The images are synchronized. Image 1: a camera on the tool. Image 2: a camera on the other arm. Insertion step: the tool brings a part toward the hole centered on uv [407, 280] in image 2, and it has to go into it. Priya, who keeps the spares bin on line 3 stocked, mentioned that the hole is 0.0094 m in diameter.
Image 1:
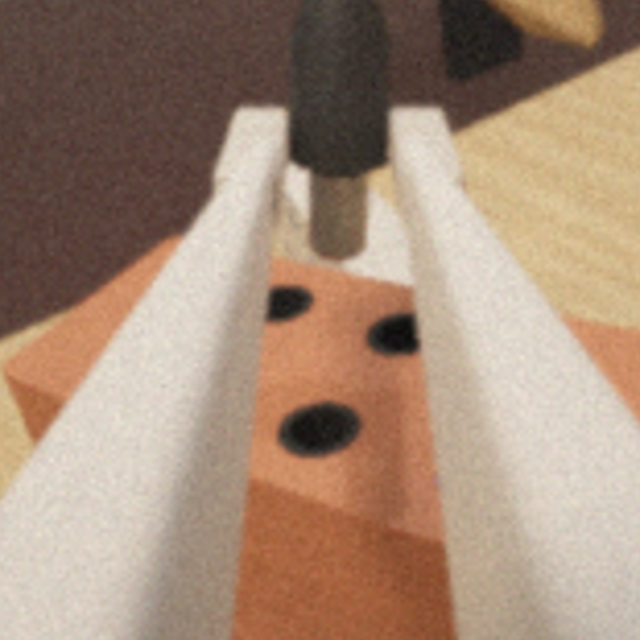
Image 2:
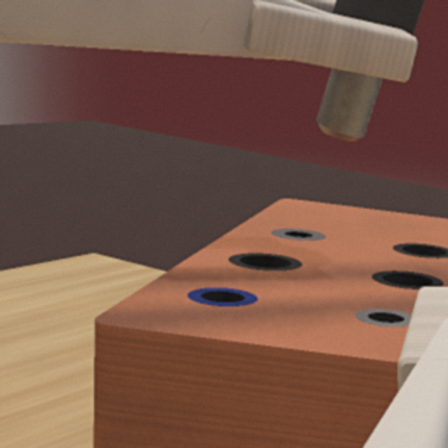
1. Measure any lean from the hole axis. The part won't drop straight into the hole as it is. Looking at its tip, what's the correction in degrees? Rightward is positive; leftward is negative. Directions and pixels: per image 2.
+13°
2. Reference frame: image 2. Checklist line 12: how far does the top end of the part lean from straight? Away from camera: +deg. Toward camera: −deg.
-4°
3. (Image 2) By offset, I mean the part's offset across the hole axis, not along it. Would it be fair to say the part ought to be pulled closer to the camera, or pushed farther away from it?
pulled
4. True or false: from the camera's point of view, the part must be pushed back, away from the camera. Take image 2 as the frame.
False
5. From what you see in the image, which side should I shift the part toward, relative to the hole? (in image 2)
The right
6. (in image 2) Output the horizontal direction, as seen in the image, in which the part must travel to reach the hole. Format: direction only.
right
